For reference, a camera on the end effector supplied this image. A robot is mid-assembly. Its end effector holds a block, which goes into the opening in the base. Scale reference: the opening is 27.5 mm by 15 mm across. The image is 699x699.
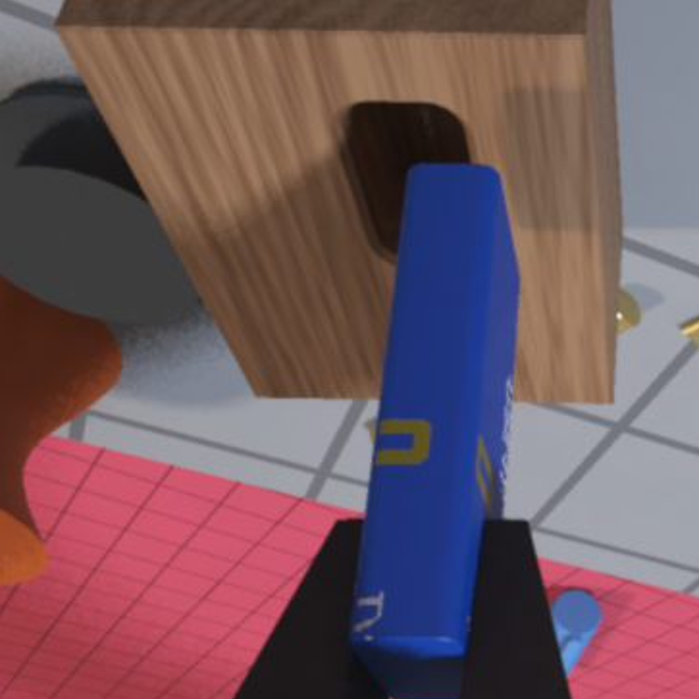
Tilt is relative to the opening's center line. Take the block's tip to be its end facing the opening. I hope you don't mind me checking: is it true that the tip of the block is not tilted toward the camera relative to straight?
No
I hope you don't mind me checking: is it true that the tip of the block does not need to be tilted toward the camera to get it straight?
Yes
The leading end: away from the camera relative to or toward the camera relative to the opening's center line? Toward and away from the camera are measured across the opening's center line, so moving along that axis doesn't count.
toward
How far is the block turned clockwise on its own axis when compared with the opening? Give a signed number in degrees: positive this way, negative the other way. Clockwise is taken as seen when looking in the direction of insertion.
0
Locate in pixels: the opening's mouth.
(417, 193)
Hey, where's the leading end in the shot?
(468, 229)
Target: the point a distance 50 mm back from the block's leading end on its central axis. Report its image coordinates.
(430, 615)
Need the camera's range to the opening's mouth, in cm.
15.9 cm
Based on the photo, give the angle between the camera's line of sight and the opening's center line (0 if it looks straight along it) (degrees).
47°
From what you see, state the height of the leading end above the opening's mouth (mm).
10 mm
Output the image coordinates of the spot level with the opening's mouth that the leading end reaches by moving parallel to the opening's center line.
(476, 168)
